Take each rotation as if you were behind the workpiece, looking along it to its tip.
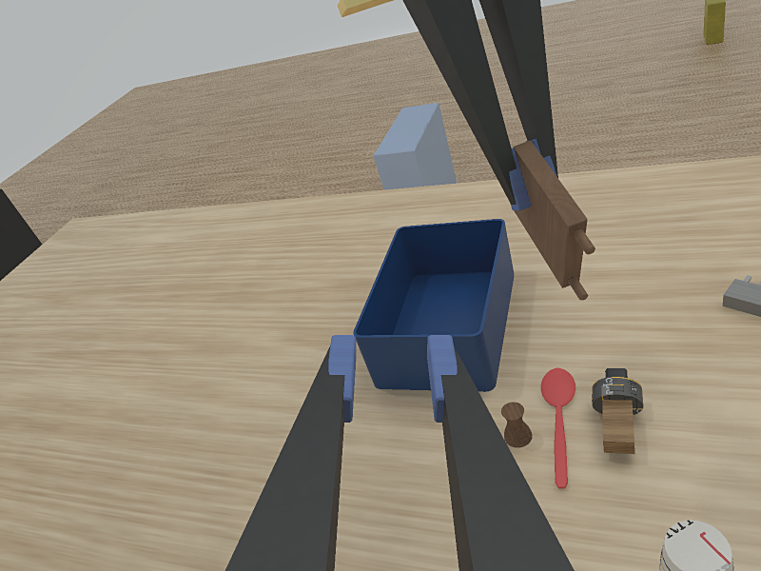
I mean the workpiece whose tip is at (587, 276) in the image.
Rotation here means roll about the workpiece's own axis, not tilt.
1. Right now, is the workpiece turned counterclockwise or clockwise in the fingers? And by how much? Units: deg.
clockwise, 5.8 deg
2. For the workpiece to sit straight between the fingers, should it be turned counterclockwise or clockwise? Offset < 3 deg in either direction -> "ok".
counterclockwise
